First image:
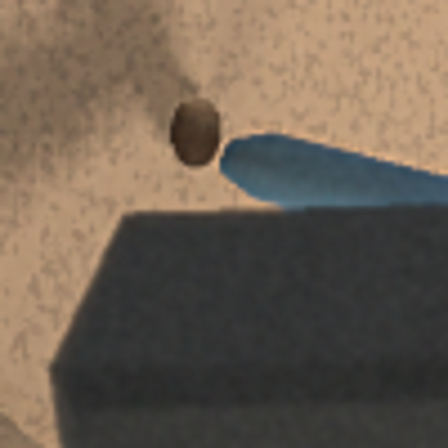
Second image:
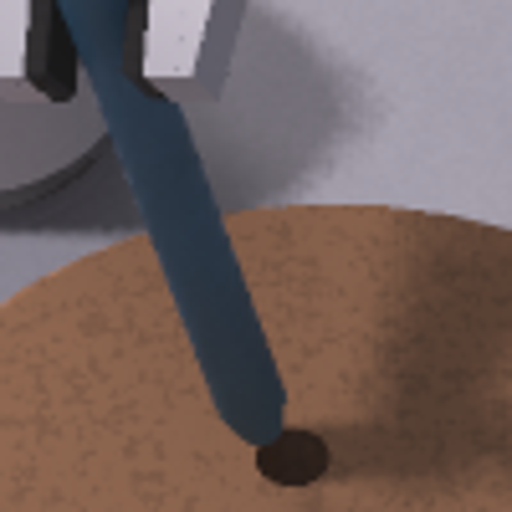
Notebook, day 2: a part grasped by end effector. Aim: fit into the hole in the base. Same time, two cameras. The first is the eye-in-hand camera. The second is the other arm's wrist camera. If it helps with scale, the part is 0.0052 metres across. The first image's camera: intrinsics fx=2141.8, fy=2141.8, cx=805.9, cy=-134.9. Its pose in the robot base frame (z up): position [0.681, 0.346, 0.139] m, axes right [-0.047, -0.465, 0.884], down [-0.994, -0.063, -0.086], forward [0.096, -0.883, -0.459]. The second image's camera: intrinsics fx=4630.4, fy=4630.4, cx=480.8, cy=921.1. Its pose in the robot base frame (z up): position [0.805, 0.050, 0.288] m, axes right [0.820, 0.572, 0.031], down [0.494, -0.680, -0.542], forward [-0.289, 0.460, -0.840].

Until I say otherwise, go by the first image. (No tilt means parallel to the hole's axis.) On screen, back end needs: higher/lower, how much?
Higher, 13°

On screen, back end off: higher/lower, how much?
Lower, 13°

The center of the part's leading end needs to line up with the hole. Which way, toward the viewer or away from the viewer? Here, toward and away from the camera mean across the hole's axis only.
Toward

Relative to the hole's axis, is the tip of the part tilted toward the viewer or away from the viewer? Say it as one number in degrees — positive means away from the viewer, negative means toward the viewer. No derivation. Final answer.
-6

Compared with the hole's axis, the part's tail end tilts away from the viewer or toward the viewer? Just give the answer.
Away
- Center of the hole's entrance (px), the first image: [196, 132]
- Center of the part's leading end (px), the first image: [233, 157]
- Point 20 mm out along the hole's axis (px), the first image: [405, 124]
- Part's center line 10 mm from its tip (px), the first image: [341, 185]
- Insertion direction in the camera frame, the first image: [-0.88, 0.09, 0.46]
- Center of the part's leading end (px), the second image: [262, 429]
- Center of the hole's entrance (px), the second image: [292, 457]
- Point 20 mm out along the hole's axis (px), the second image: [291, 278]
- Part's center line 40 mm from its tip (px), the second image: [111, 29]
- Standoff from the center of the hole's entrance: 0.3 cm
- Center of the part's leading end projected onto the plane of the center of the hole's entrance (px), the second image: [262, 453]
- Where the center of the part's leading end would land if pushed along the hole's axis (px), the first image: [206, 158]
